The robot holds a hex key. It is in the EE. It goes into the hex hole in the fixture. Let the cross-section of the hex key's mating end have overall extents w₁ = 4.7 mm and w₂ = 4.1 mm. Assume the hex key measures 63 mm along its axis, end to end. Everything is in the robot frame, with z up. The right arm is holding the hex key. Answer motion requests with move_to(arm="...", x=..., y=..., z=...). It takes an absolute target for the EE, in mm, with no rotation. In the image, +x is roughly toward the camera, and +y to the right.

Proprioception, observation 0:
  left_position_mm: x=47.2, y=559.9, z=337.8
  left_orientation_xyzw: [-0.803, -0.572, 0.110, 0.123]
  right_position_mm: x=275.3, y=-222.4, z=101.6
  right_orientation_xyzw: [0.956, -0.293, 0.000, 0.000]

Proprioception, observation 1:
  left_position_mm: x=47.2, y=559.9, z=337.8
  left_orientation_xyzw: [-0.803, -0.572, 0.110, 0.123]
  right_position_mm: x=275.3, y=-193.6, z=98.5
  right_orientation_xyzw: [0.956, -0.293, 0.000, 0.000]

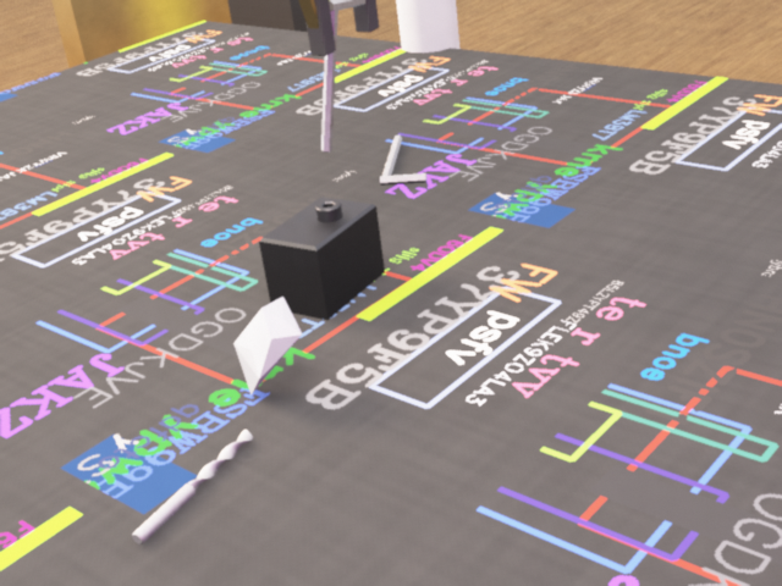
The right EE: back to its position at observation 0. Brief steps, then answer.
Now at x=275.3, y=-193.6, z=98.5
Move by x=0.0, y=-28.8, z=3.1
x: 275.3 + 0.0 = 275.3
y: -193.6 - 28.8 = -222.4
z: 98.5 + 3.1 = 101.6
Answer: move_to(arm="right", x=275.3, y=-222.4, z=101.6)
